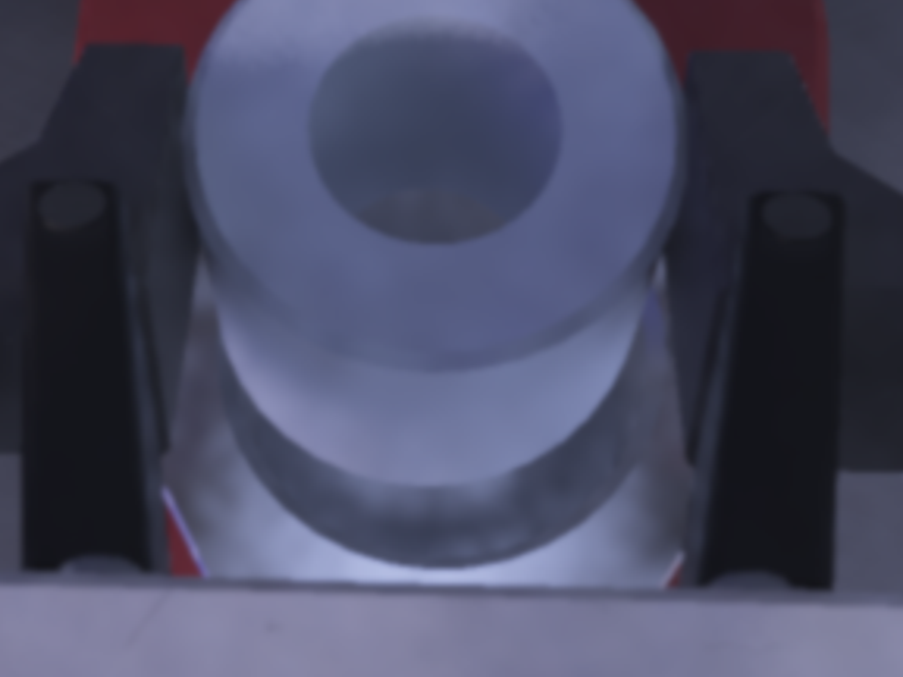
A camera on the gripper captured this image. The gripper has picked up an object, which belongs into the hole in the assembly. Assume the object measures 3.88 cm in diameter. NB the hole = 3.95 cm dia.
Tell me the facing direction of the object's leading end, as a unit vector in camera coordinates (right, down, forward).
[0.02, 0.29, 0.96]
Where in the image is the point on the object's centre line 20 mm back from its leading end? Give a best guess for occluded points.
(431, 188)
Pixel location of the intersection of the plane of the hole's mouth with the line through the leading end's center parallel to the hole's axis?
(426, 308)
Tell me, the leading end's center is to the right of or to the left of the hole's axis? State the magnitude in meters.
Left, 0.0015 m
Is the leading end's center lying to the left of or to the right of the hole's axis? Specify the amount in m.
Left, 0.0015 m
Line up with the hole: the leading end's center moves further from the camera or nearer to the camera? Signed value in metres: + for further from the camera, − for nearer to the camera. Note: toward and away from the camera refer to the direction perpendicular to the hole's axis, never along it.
-0.0042
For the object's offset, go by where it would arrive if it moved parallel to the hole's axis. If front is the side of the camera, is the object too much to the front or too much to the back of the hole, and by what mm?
Too much to the back, 4.2 mm.
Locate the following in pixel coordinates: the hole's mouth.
(440, 351)
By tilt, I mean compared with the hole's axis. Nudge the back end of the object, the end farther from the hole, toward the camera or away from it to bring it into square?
Toward the camera
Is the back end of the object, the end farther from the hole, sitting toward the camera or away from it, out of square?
Away from it
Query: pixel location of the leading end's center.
(426, 284)
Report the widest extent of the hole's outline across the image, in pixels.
414 px
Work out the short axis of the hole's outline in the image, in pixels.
390 px
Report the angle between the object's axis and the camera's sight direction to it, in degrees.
23°
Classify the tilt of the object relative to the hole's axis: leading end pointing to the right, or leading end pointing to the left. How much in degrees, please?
Left, 1°
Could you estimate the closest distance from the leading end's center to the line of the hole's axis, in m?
0.0045 m
